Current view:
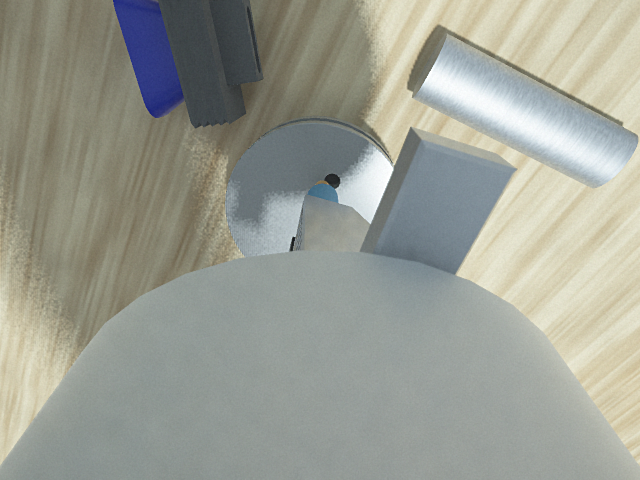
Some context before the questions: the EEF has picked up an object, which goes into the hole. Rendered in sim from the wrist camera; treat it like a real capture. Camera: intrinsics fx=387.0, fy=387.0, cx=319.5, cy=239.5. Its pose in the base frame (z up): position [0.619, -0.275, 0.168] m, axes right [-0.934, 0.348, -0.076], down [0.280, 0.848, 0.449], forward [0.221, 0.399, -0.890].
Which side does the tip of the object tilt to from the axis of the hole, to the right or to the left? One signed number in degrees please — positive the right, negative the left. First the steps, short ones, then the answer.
Tip at (322, 186)
10 mm back along its center line: (322, 196)
If it were straight, that would be at (320, 195)
The difference has a component of 2.2 px to the right
At about 2.63 px/mm, that's 2.2 / 2.63 = 0.8 mm
Its rear end leans asin(0.8 / 10) = 5° that way, so its tip points to the left
So: -5
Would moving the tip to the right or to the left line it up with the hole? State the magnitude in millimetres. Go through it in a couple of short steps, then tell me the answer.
Tip at (322, 186), hole at (332, 181)
Gap along the axis ≈ 2.5 mm
Pushed straight in, it lands at (322, 184)
Its miss has a component of 8.8 px to the left
Scale that way ≈ 2.46 px/mm
Offset = 8.8 / 2.46 = 3.6 mm
So: Right, 3.6 mm
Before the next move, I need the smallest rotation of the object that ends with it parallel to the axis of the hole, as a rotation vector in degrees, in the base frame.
[4, 3, 0]
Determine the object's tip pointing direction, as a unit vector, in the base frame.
[0.05, -0.07, -1.00]
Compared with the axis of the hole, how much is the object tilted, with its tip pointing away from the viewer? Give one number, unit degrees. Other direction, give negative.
-2
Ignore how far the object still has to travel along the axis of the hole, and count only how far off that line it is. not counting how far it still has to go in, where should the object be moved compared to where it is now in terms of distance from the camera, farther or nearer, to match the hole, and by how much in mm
nearer, 2.1 mm
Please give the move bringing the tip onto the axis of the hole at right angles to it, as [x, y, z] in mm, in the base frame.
[-4.2, 0.0, 0.0]
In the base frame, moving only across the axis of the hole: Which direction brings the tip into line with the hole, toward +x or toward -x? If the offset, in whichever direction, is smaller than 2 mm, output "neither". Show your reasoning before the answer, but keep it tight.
Move to the right ≈ 3.6 mm, along [-0.87, 0.50, 0.00]
Move away from the viewer ≈ -2.1 mm, along [0.50, 0.87, 0.00]
x: 3.6 × -0.87 + -2.1 × 0.5 = -4.2 mm
So: -x
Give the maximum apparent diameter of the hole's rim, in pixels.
16 px
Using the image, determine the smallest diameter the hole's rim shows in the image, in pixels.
15 px
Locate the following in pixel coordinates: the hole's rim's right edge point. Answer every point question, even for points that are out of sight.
(340, 183)
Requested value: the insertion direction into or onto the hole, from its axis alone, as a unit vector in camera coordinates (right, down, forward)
[0.08, -0.45, 0.89]
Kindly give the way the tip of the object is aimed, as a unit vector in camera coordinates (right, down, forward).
[0.00, -0.49, 0.87]
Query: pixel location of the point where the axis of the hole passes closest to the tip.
(331, 183)
